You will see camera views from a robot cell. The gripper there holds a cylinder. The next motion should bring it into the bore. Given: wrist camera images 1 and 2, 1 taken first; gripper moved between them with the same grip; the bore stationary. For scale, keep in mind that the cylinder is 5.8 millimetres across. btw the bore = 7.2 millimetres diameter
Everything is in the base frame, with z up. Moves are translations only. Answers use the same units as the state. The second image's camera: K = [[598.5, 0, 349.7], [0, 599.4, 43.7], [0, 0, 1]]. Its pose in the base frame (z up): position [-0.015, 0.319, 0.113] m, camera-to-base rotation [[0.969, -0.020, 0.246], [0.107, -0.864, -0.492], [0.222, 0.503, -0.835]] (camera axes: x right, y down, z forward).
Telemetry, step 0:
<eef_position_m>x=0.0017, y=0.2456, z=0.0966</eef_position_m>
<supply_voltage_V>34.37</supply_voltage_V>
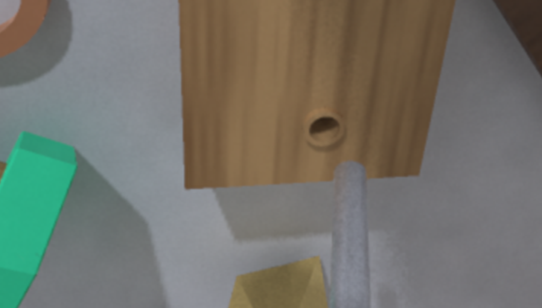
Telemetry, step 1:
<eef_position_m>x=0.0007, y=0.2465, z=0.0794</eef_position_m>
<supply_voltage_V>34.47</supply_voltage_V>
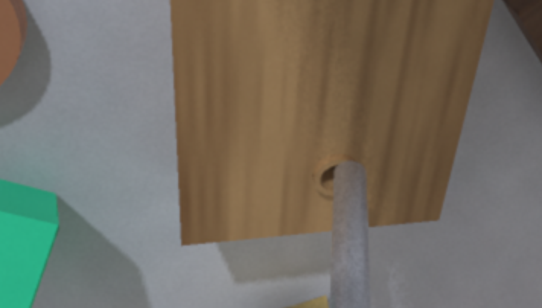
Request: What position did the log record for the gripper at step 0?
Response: x=0.0017, y=0.2456, z=0.0966
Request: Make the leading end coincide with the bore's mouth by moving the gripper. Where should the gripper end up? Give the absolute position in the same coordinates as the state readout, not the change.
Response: x=0.0018, y=0.2346, z=0.0685
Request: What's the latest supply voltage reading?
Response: 34.47 V
